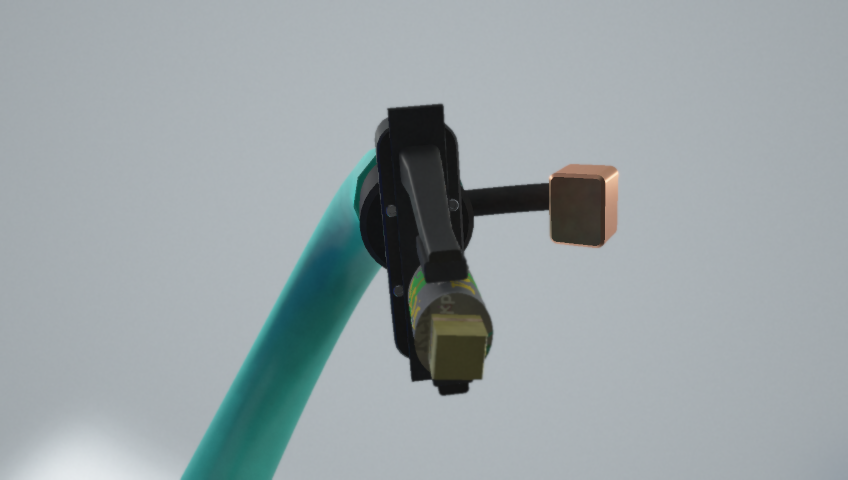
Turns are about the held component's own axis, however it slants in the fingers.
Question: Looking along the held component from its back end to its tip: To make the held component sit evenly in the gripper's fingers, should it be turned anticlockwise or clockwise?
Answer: Clockwise
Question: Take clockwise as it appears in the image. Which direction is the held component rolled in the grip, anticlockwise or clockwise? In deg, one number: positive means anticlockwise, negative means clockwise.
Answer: -7.9
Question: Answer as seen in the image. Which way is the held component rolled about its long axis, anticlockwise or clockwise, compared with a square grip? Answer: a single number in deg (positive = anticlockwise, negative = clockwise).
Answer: -7.9
